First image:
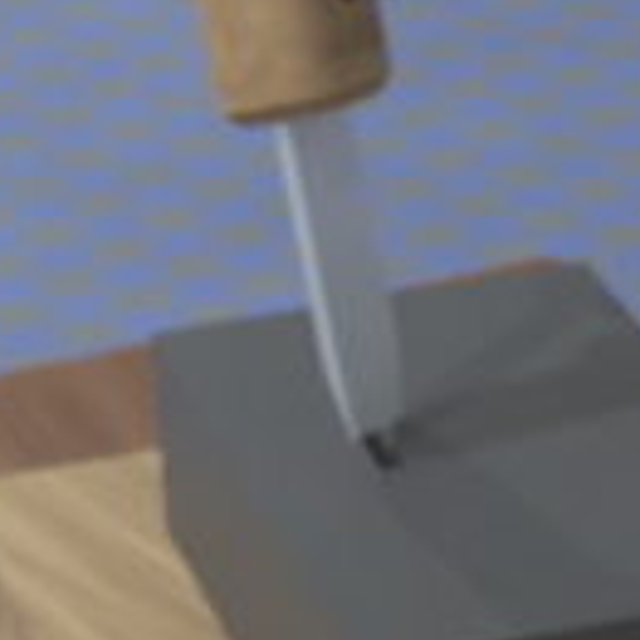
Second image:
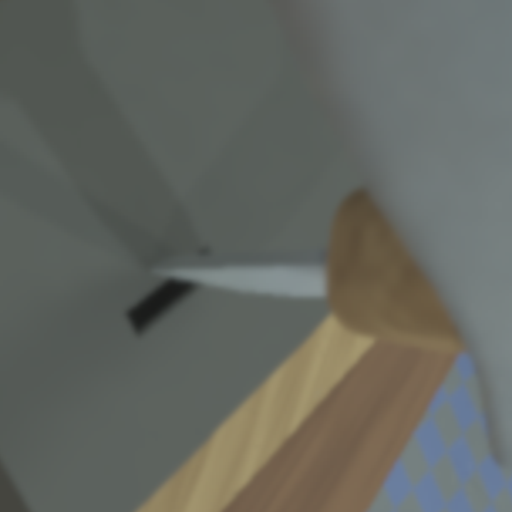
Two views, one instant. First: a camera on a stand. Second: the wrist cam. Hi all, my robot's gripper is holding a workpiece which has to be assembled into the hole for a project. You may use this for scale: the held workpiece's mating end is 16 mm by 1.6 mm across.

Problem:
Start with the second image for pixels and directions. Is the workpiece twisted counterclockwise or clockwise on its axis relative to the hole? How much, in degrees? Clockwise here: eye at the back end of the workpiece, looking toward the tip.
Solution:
38° clockwise

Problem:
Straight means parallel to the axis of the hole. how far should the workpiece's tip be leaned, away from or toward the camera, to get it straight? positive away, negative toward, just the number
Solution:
-18°

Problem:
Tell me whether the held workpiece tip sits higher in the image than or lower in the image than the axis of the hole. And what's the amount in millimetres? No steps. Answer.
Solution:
1 mm higher

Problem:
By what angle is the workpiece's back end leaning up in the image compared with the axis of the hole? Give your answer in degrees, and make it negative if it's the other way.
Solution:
-9

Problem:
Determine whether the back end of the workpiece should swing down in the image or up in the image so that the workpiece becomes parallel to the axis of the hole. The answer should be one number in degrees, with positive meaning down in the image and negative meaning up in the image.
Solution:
-9

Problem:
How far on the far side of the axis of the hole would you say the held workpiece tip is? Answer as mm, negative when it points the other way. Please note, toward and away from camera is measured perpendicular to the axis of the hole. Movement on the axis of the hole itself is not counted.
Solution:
2

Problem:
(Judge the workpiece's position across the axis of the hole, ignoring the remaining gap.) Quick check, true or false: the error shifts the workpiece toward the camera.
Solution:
False
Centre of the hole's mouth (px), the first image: (372, 432)
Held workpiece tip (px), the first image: (377, 427)
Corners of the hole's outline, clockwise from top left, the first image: (338, 401), (361, 398), (407, 464), (384, 468)
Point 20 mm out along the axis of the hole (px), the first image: (364, 260)
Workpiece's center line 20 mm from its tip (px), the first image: (338, 242)
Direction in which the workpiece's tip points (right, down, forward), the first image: [0.21, 0.97, 0.12]
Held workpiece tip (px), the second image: (195, 277)
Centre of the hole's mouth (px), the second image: (174, 288)
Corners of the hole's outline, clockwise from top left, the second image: (127, 312), (207, 248), (217, 267), (138, 333)
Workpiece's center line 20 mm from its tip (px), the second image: (308, 274)
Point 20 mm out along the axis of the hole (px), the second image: (319, 245)
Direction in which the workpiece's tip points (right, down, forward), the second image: [-0.76, 0.01, 0.65]
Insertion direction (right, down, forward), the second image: [-0.89, 0.23, 0.40]
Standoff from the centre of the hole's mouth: 2 mm
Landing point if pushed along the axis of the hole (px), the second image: (184, 281)
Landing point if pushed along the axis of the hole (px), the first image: (378, 441)

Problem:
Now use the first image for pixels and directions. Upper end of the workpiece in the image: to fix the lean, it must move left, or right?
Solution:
right

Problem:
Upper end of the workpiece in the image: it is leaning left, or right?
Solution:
left

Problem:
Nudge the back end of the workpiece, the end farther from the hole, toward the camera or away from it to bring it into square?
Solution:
Toward the camera

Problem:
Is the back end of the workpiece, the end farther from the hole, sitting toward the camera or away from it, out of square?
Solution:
Away from it
